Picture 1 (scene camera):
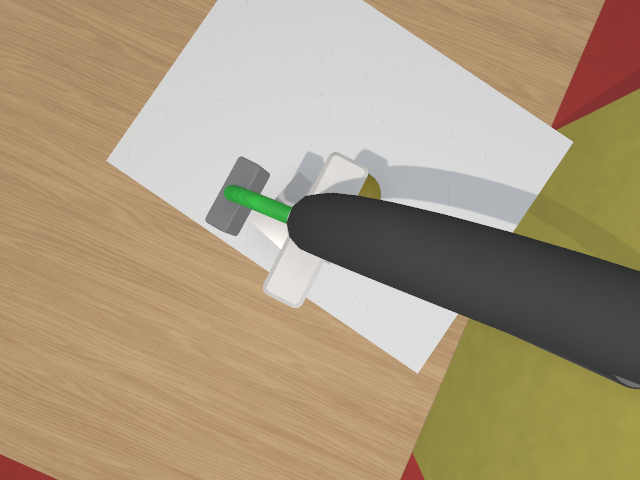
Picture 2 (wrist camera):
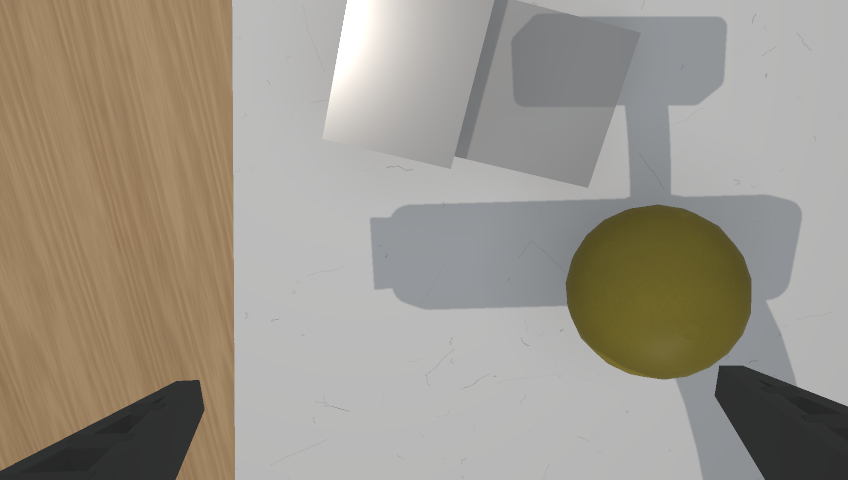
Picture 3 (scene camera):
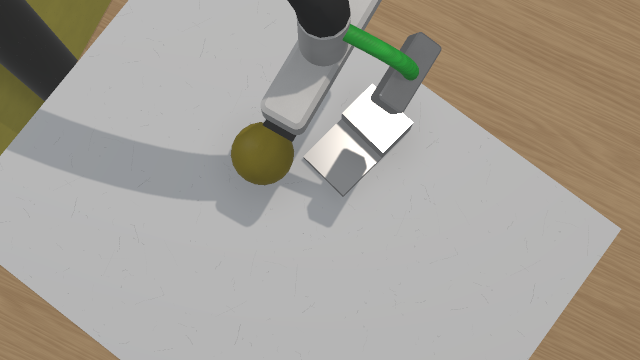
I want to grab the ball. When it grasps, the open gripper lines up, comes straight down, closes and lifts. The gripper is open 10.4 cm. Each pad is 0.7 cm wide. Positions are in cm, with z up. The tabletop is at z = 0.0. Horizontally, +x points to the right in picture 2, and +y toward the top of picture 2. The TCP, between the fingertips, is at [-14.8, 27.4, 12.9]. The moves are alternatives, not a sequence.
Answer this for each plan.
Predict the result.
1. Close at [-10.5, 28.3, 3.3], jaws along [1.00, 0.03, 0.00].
A finger catches its edge, and pushes it aside.
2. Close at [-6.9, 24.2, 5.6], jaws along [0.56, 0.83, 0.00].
It slips out of the fingers as they lift.
